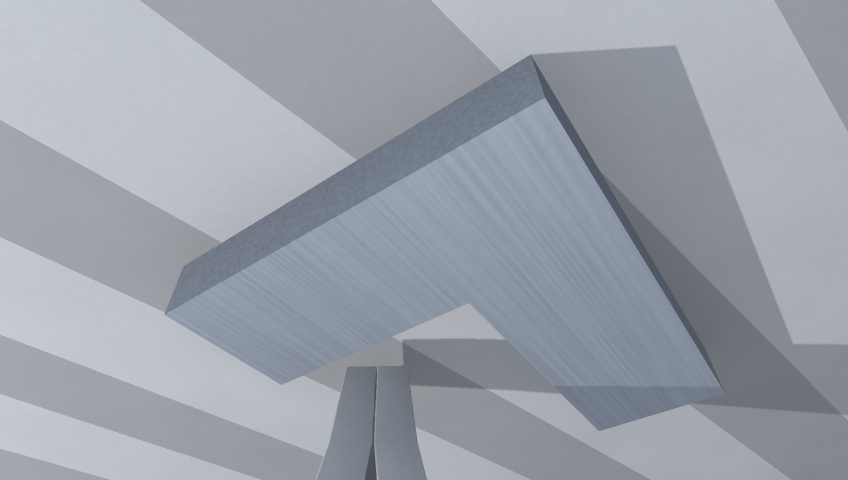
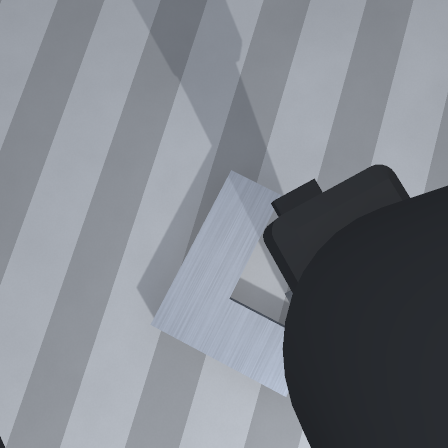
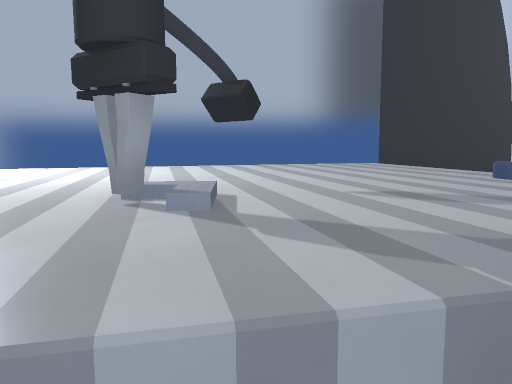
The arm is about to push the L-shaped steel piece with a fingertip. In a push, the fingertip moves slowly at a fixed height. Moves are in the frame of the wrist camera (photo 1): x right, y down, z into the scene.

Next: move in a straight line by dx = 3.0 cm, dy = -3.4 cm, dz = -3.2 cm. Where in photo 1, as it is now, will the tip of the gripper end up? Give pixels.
(539, 240)

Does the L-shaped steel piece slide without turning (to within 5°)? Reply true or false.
true

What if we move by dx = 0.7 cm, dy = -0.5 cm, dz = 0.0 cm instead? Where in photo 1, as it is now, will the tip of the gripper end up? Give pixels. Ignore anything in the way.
(412, 366)
